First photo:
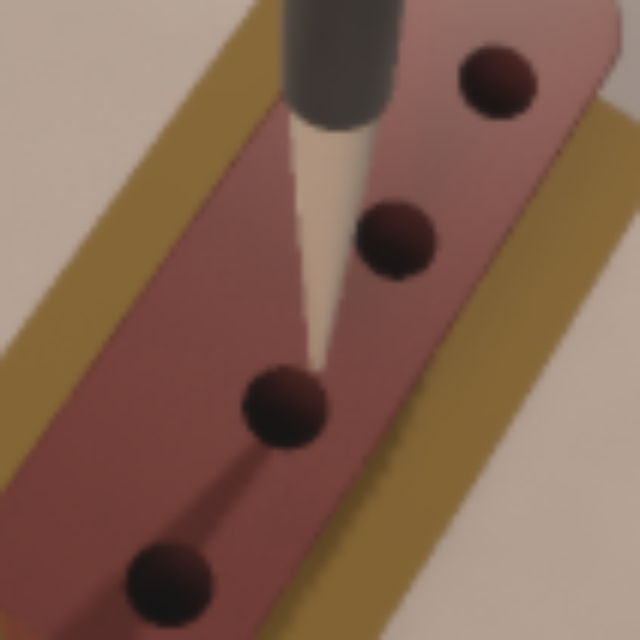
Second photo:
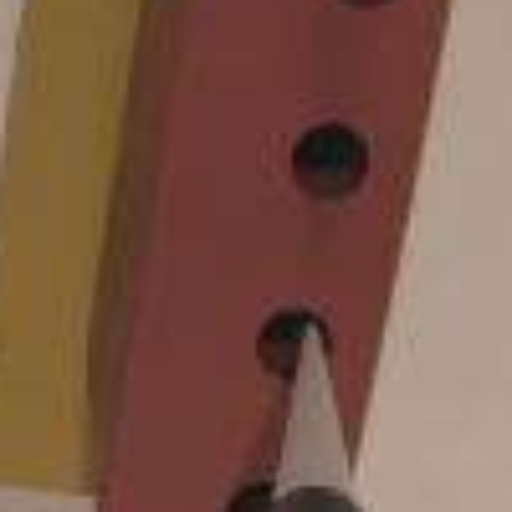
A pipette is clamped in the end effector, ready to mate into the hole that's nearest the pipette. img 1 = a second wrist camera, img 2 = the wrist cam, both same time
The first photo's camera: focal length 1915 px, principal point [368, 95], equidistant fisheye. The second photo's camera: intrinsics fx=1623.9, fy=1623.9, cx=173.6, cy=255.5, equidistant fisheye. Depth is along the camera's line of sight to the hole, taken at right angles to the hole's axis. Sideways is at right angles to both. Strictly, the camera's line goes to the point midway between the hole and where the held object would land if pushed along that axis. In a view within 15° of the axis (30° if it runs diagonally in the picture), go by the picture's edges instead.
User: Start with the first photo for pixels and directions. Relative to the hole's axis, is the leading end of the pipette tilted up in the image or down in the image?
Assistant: Down
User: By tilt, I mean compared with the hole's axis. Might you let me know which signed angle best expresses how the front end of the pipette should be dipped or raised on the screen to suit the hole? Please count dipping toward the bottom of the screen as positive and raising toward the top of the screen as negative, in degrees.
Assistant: -7°
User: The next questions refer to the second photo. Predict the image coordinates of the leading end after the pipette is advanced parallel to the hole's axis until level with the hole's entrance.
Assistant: [303, 312]
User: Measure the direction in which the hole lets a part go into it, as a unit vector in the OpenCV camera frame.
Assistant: [-0.07, -0.29, 0.96]
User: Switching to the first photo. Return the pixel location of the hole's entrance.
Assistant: [285, 408]
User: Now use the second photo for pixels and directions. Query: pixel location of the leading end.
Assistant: [311, 331]
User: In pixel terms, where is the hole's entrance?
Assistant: [294, 345]
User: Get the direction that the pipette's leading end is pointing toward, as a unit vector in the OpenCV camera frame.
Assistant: [0.08, -0.21, 0.97]
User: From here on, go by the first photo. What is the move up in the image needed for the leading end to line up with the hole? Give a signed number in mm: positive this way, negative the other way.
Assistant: -3.0
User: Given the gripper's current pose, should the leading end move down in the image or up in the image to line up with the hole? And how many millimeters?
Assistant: 3.0 mm down
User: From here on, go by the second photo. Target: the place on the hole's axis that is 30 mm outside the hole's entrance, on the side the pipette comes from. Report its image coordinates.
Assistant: [342, 460]
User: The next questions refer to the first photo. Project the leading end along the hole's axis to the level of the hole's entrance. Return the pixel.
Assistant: [308, 377]
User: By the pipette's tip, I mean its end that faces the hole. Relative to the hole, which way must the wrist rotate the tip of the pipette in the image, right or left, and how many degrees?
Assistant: Left, 6 degrees
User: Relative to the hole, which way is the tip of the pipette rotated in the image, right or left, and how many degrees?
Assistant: Right, 6 degrees
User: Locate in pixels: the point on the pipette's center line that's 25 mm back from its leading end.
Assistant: [324, 258]
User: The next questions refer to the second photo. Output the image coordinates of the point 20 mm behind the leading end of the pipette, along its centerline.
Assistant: [312, 388]
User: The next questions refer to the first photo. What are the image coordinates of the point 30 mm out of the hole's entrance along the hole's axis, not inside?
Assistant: [330, 335]
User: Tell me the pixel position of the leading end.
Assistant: [317, 364]
